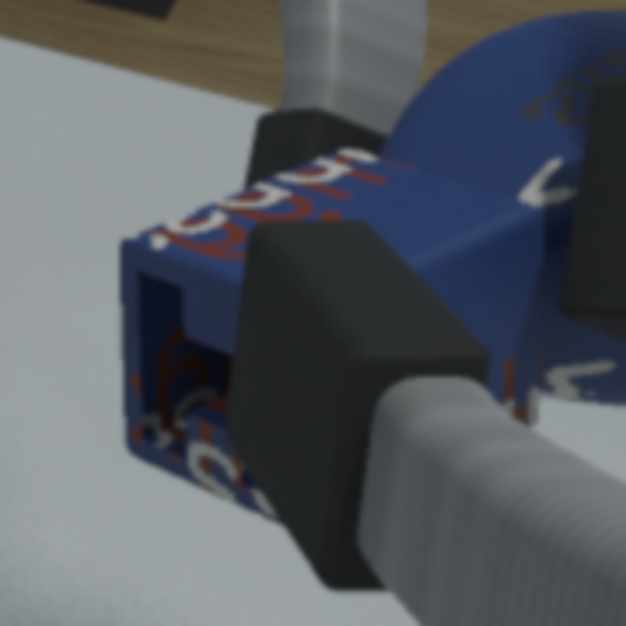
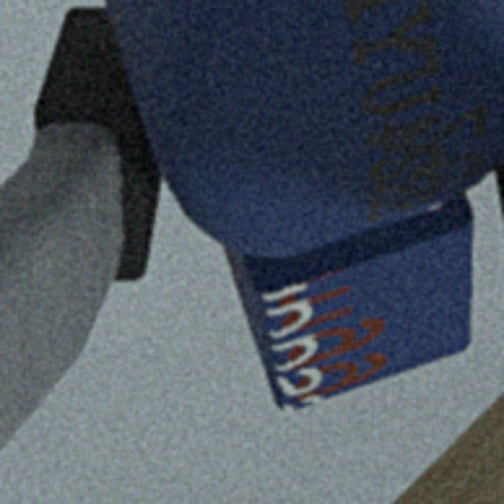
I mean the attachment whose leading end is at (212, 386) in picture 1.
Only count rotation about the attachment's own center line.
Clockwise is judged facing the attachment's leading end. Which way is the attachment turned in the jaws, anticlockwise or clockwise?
clockwise

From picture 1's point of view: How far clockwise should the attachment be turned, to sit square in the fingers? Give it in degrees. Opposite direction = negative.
-19

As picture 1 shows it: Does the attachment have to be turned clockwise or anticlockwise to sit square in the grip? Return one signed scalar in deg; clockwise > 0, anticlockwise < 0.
-19

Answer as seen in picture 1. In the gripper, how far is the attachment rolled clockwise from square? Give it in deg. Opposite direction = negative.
19
